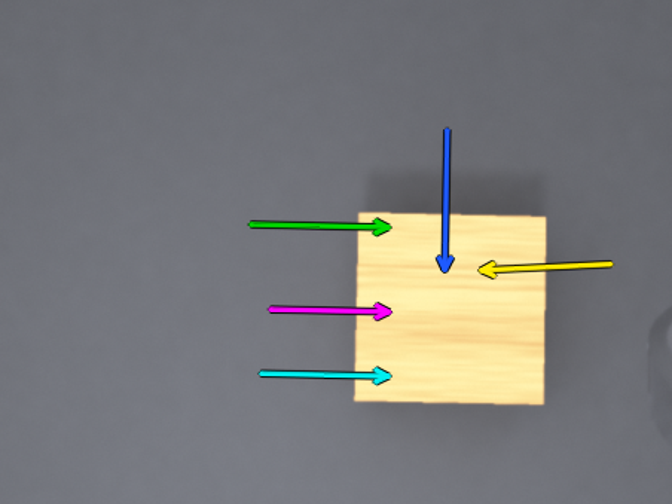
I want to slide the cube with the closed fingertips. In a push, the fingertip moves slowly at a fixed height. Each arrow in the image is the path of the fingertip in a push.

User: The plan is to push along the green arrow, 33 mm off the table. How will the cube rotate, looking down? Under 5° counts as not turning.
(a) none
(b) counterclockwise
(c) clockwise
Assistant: c
